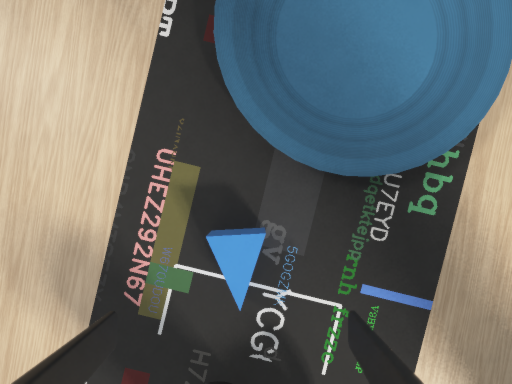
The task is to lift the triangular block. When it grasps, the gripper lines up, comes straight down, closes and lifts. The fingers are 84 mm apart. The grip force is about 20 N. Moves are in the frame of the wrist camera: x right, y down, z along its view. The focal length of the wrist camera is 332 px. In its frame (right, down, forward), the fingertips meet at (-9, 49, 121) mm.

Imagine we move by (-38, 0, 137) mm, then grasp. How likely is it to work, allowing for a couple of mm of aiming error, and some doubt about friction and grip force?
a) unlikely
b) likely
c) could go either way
a

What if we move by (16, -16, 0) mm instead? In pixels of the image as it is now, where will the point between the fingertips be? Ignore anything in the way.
(276, 283)
